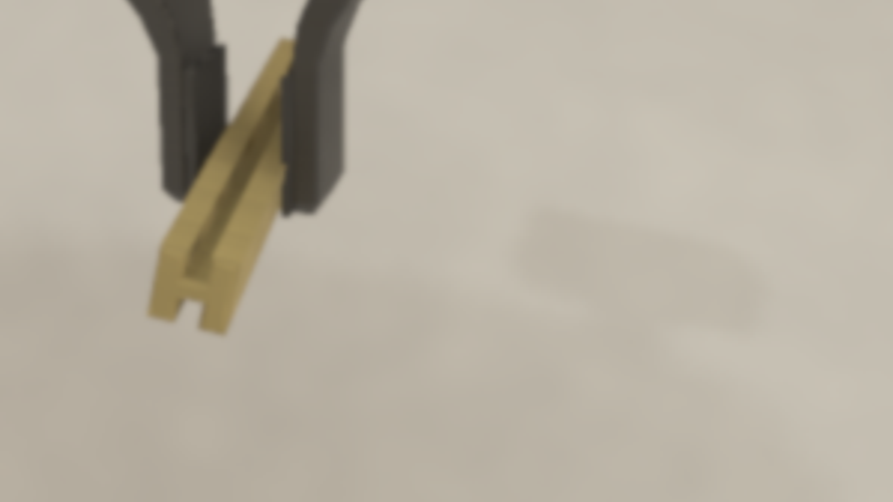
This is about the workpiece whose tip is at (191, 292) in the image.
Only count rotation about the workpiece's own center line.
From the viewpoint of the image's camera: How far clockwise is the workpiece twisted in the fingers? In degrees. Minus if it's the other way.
12

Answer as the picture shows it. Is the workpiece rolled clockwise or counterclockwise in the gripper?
Clockwise

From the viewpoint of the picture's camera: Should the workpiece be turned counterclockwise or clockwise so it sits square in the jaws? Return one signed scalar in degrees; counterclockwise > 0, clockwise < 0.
12

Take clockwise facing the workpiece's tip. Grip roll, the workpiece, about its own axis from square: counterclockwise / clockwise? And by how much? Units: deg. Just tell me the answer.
Clockwise, 12°
